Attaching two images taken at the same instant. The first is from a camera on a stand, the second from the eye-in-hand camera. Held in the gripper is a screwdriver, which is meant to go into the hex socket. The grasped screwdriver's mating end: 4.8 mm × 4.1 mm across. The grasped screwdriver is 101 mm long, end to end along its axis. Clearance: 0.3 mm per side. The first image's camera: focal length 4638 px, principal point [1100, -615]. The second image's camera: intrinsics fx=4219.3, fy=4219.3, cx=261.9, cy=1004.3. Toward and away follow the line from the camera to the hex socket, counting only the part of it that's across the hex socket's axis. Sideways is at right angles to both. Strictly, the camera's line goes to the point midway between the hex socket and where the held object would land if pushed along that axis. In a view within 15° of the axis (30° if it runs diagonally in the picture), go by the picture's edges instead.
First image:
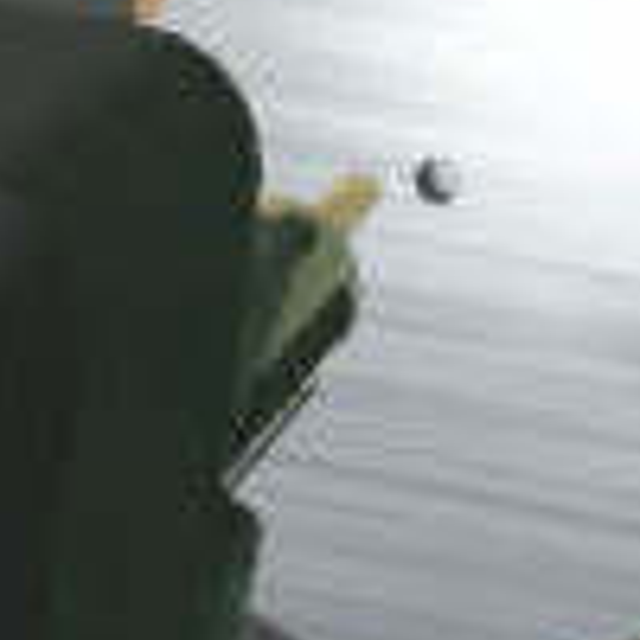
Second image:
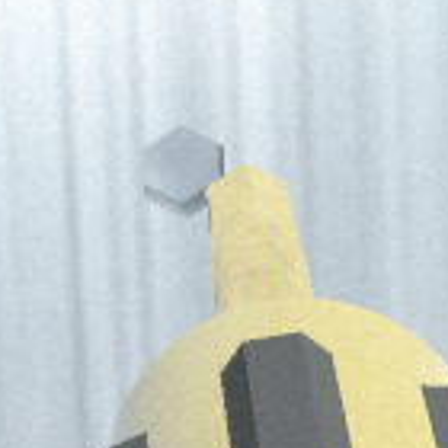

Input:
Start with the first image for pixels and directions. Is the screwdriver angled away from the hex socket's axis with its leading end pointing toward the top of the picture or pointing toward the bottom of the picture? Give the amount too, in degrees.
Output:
5 degrees up

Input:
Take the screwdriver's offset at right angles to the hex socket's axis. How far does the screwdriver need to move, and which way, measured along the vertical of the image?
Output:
3 mm toward the bottom

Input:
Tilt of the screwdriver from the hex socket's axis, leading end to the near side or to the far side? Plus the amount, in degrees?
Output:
6 degrees to the far side
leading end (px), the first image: [359, 191]
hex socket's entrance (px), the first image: [437, 181]
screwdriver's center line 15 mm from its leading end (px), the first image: [326, 226]
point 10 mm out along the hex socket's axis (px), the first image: [404, 199]
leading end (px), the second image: [247, 205]
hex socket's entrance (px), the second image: [183, 172]
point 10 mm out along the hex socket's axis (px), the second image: [191, 200]
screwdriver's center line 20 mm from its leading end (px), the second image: [269, 333]
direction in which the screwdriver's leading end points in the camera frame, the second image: [-0.06, -0.47, 0.88]
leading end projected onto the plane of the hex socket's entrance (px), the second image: [226, 146]
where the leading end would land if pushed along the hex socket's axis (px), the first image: [427, 154]

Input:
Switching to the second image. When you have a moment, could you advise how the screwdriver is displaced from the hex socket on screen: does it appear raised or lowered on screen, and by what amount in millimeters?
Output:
Raised, 1 mm

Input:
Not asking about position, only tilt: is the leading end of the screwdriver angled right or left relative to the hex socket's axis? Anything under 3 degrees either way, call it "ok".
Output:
ok

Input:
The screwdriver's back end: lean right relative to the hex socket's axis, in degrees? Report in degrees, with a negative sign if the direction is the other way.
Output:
0
